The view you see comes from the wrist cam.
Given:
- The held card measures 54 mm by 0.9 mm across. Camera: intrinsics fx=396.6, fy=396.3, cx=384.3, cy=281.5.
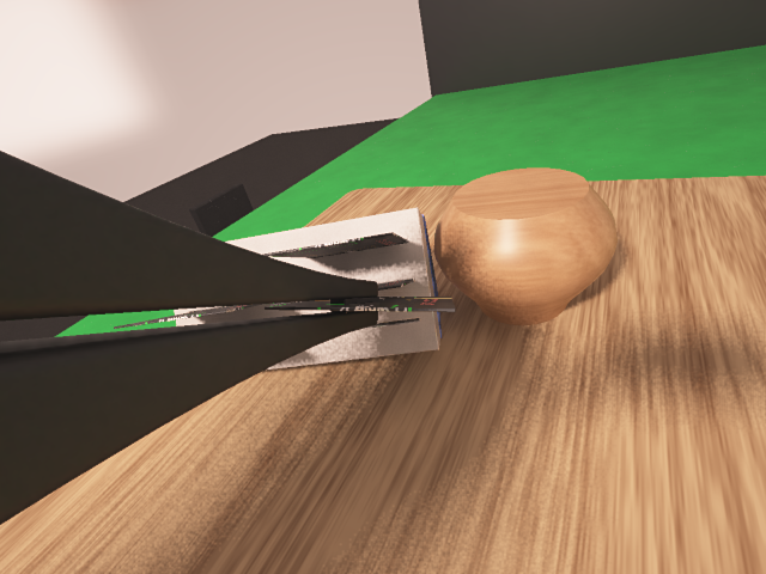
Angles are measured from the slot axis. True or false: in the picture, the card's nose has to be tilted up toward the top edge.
True

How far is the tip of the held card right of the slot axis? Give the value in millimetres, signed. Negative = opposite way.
15.8

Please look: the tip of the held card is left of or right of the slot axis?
Right

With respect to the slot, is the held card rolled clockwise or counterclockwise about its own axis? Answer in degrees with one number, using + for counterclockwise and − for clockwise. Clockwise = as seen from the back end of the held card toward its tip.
-8

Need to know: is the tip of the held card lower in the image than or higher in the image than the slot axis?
Higher

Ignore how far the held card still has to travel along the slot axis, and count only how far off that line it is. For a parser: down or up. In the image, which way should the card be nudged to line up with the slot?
down
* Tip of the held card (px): (395, 297)
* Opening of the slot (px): (367, 326)
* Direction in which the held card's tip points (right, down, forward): [0.15, 0.00, 0.99]
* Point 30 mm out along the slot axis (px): (354, 336)
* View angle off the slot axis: 15 deg
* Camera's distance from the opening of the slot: 20.9 cm
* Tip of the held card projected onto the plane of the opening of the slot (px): (397, 295)
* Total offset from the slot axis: 22.6 mm
